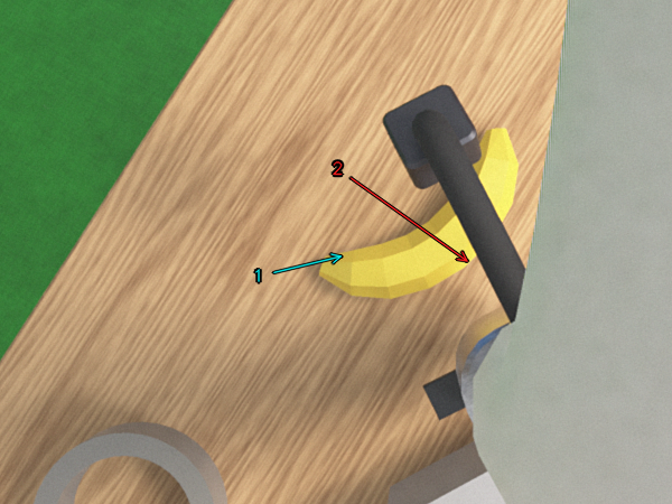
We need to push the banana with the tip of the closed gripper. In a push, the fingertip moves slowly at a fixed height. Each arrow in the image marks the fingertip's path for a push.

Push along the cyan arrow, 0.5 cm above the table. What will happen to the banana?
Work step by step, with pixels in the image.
The push goes from (273, 272) to (340, 256).
In the image, it goes mostly right.
The center of mass is at (437, 233).
The push's line passes through the center of mass.
Pushing right, through the center of mass, slides it with almost no turn.
Answer: It slides along with almost no turn.
